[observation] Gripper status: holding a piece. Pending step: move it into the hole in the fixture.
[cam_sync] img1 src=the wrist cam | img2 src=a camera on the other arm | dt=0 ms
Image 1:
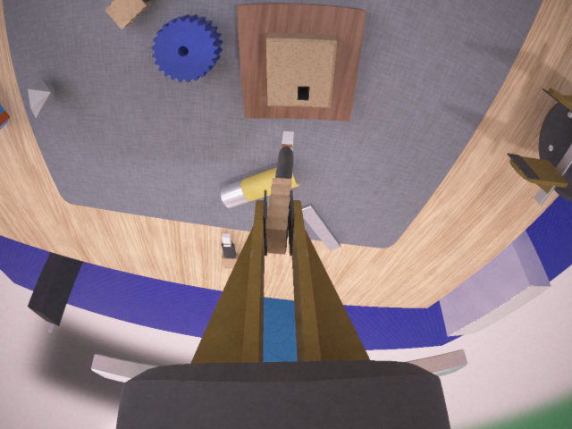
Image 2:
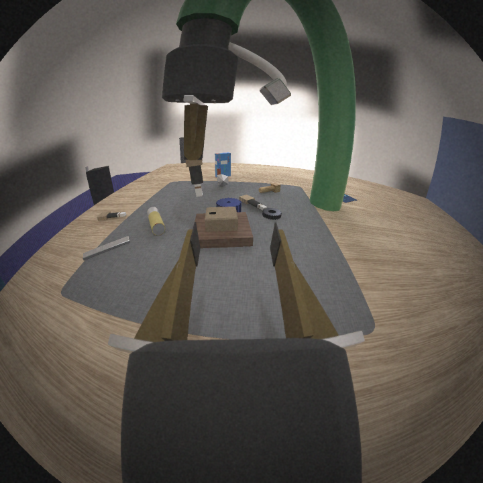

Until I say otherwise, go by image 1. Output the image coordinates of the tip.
(288, 136)
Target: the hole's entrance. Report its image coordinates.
(303, 93)
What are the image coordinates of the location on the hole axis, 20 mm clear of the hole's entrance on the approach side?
(304, 107)
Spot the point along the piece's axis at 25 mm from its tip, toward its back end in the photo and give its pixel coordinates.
(284, 167)
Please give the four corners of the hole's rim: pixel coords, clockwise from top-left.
(297, 86), (309, 86), (308, 100), (297, 100)
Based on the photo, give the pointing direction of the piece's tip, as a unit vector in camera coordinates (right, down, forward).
[0.08, -0.82, 0.57]
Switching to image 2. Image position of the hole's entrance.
(212, 213)
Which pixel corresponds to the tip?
(199, 195)
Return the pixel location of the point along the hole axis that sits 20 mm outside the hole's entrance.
(211, 199)
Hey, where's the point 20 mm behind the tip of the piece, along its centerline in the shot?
(197, 181)
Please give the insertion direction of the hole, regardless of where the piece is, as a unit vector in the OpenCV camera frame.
[-0.03, 0.82, 0.57]
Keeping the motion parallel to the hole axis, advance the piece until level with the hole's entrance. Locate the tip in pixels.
(200, 211)
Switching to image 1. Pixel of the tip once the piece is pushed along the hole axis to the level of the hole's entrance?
(289, 117)
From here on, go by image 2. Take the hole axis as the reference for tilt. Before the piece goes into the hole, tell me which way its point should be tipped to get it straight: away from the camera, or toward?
Away
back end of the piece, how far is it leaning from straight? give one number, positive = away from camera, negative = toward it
+4°
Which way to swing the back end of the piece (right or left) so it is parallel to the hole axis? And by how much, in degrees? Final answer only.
right, 5°
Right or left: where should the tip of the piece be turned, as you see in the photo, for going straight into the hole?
left
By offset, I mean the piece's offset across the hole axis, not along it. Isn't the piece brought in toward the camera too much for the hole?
No
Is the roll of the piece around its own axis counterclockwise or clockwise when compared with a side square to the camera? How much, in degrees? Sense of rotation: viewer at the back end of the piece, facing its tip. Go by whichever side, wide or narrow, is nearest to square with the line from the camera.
Hard to tell from this view: somewhere between 25° clockwise and 52° counterclockwise. A closer look or another angle would help.
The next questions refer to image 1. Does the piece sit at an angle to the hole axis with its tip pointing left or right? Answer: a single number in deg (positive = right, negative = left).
3
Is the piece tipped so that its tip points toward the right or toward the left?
Its tip points toward the right.
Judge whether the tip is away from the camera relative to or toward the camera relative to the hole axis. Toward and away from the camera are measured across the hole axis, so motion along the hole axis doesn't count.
away
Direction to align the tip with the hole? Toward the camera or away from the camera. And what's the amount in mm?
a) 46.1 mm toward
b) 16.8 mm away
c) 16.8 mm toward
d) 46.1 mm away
c
